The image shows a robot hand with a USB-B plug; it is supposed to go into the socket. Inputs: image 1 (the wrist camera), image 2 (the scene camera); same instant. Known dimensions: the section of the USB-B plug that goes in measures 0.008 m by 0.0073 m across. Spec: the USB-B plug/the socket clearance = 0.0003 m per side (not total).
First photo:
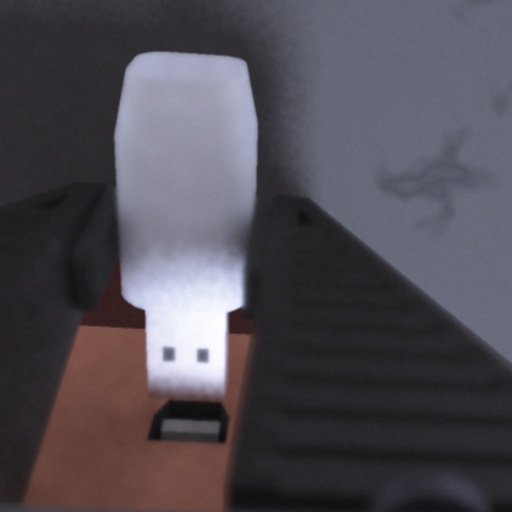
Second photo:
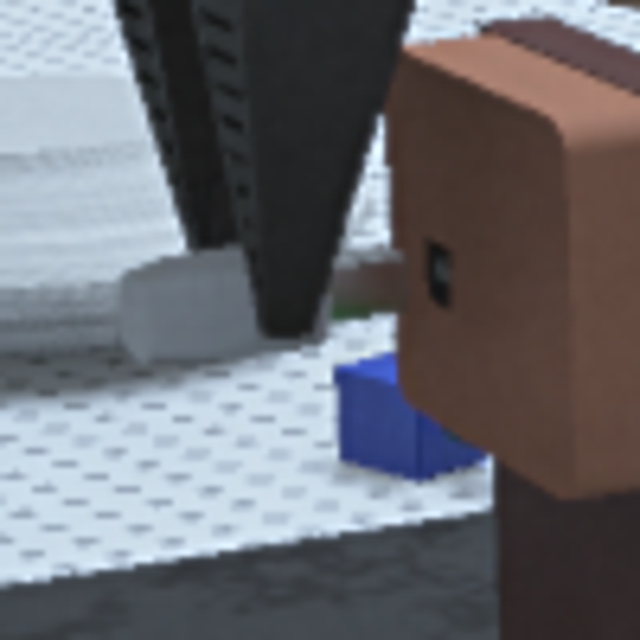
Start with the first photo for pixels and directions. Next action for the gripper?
It's lined up and straight, so guide it straight in.
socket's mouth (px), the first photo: x=191, y=420
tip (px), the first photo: x=191, y=381
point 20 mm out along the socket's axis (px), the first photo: x=191, y=263
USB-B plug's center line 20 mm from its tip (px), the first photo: x=189, y=215
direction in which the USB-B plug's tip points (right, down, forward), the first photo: [-0.08, 0.90, 0.44]
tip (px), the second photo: x=398, y=278
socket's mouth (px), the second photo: x=439, y=274
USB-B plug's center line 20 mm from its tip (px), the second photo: x=250, y=301
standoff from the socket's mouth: 5.4 mm
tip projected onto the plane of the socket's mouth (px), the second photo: x=438, y=273
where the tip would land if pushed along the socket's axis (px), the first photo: x=190, y=421
